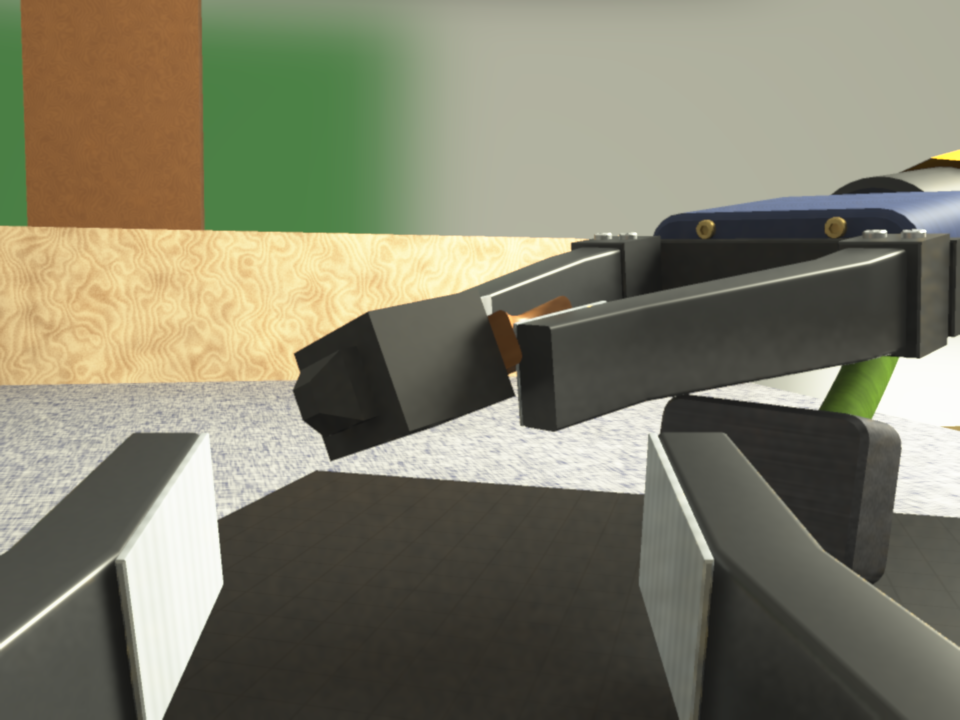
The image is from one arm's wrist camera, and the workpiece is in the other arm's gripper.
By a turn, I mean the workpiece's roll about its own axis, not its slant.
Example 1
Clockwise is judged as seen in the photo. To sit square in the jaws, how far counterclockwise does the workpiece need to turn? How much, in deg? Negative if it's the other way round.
-21.5
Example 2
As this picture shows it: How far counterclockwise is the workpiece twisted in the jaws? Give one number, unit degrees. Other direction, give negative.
21.5
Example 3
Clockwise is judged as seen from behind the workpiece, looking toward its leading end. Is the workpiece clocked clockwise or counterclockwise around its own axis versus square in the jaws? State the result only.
Clockwise
